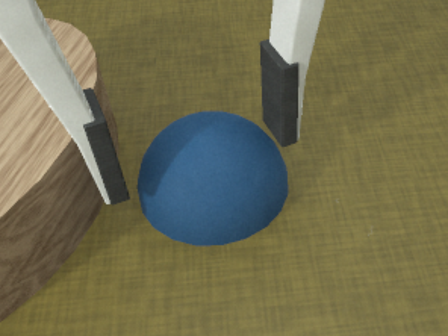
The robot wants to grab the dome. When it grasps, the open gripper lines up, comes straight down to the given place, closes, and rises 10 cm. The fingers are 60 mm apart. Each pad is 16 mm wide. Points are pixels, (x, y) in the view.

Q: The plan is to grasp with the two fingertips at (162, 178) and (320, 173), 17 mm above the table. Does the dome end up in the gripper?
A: No
